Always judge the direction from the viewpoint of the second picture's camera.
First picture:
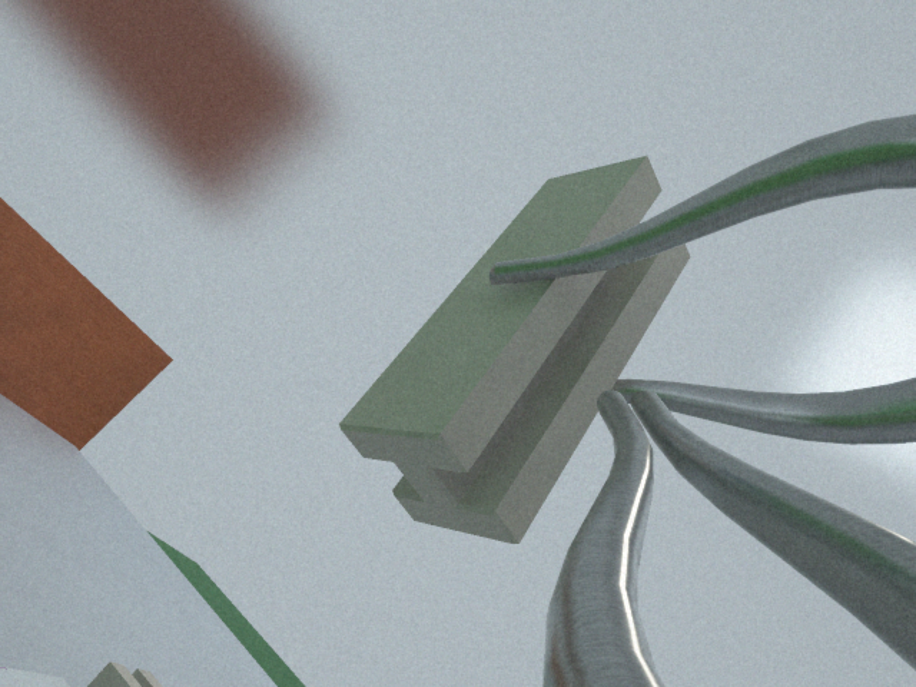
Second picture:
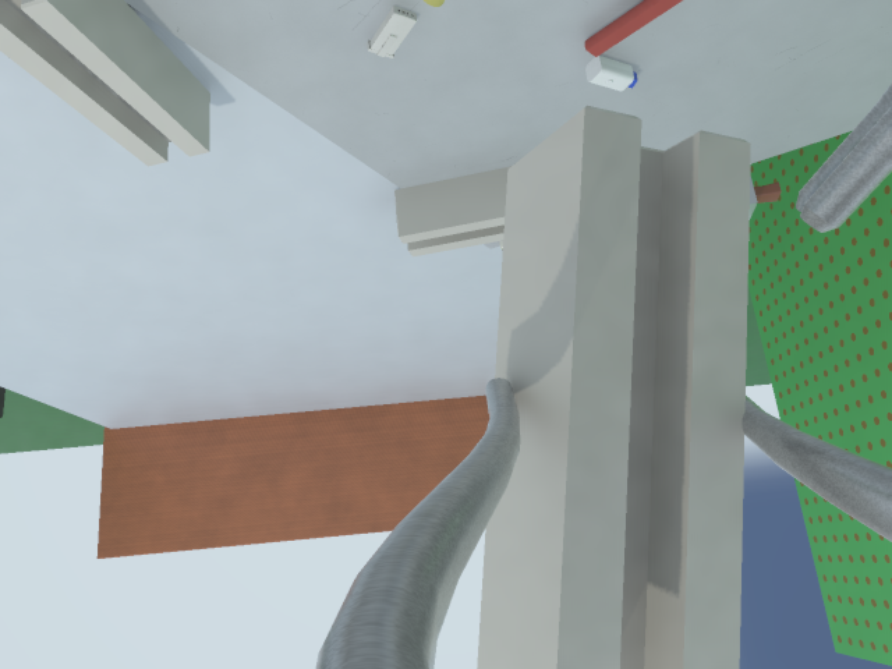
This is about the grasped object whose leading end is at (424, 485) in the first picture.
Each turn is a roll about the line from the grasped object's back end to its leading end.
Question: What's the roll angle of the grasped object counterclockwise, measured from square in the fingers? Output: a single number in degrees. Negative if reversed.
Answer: -17
